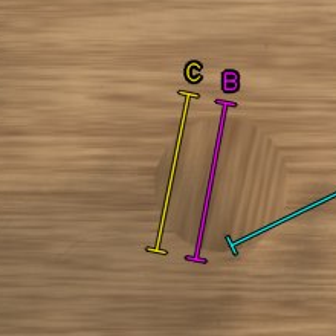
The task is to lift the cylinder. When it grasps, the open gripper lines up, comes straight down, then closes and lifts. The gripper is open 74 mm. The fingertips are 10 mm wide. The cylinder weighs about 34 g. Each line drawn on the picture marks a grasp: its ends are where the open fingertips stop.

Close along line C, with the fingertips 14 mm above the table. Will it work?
No
